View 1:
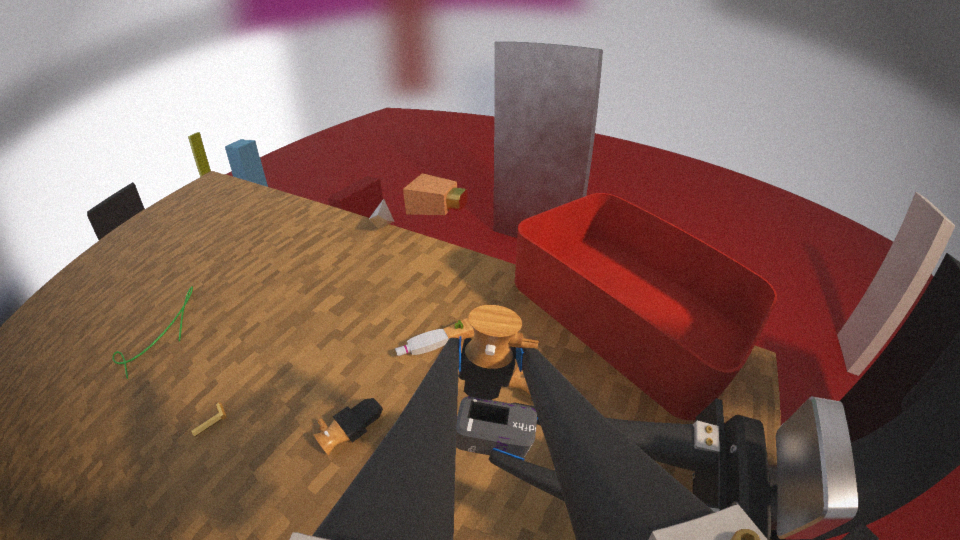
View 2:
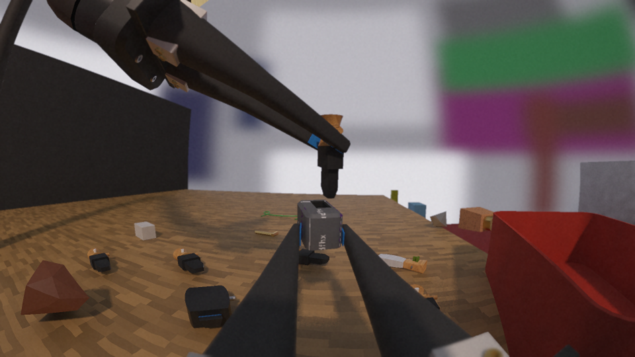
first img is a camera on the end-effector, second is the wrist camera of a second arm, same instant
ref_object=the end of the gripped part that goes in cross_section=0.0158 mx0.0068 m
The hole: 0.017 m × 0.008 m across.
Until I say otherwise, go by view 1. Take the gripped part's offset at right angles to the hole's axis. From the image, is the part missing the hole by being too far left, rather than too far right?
Yes

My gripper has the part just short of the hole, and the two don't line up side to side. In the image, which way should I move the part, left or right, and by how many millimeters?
Right, 5.7 mm

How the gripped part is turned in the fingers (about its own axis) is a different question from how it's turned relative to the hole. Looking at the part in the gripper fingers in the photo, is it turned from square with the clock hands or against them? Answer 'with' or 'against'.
with

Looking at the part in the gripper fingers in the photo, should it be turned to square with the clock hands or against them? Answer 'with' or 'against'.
against

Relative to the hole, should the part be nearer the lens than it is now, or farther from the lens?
Nearer

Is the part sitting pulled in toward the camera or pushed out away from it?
Pushed out away from the camera, 6.9 mm.

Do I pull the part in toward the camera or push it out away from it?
Pull it in toward the camera, 6.9 mm.
